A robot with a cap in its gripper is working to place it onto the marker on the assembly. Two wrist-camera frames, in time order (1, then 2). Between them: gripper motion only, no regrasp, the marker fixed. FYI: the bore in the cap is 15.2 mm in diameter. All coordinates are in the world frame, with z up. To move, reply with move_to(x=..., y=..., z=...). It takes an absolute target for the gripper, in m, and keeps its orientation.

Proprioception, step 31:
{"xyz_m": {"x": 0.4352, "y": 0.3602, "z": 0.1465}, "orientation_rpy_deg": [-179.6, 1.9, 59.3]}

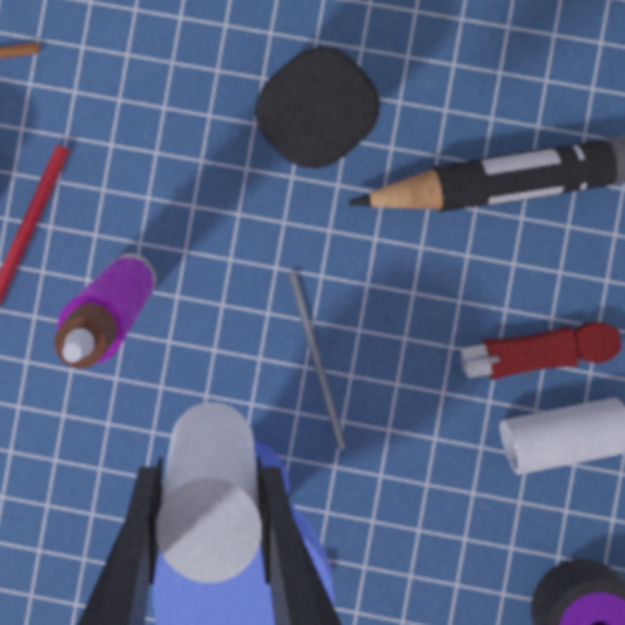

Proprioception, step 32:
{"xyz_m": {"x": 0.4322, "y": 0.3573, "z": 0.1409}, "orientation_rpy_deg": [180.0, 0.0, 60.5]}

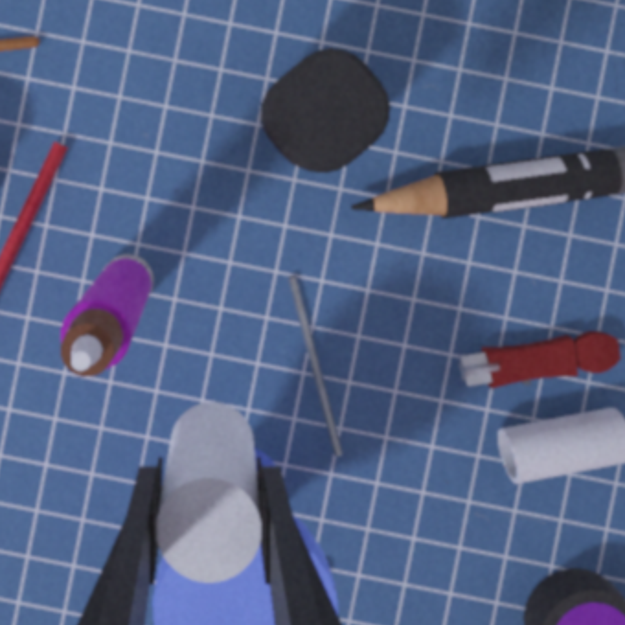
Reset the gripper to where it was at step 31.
move_to(x=0.4352, y=0.3602, z=0.1465)
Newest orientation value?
[180.0, 0.0, 60.5]
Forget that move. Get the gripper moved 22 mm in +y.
move_to(x=0.4322, y=0.3793, z=0.1409)
